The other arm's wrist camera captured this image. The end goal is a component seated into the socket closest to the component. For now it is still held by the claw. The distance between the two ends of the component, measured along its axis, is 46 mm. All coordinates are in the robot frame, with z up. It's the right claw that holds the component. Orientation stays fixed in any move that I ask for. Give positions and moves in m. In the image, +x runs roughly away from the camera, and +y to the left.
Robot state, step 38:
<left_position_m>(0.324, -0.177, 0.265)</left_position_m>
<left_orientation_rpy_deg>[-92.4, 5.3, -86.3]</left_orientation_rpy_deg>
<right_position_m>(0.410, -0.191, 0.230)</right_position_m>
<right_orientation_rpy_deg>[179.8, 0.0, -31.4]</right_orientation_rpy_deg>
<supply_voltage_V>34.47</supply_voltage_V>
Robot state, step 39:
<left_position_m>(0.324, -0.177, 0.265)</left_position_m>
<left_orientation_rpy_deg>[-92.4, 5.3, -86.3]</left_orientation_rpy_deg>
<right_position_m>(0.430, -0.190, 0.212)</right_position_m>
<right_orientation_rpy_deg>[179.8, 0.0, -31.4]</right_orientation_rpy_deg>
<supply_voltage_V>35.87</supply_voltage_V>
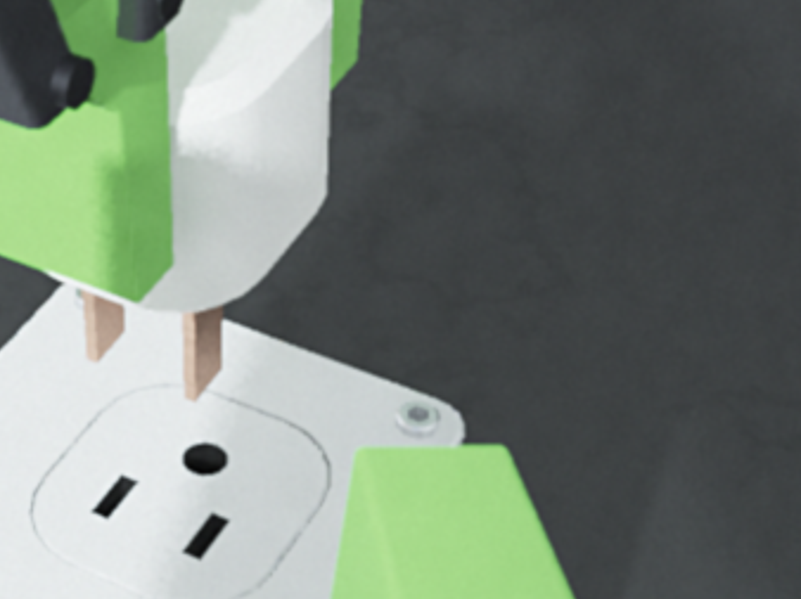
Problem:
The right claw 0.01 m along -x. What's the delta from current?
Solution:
(-0.010, 0.000, 0.000)
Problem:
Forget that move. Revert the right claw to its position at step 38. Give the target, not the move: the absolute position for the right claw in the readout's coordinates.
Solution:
(0.410, -0.191, 0.230)
